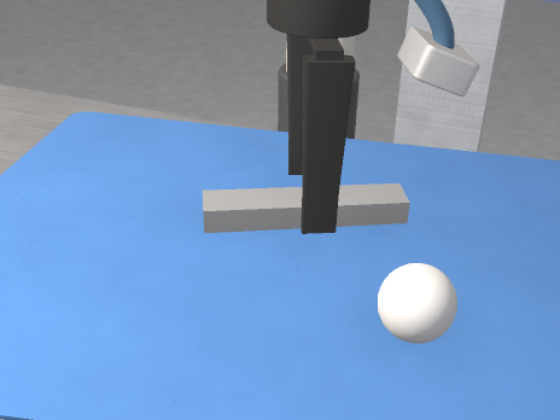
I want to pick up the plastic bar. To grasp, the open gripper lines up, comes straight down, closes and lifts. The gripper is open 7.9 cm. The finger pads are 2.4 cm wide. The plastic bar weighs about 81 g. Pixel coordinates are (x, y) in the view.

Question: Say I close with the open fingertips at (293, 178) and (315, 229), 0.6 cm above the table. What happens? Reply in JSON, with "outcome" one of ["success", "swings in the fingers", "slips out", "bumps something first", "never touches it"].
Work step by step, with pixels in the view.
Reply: Way in: clear.
The fingers overlap it by 1.3 cm from their tips.
Width at the pads: 3.1 cm
Once gripped, the pads press on it head-on.
Weight: about 81 g
Center of mass: (306, 207), 0.1 cm horizontally from the middle of where it's gripped
The pads can hold that.
Answer: {"outcome": "success"}
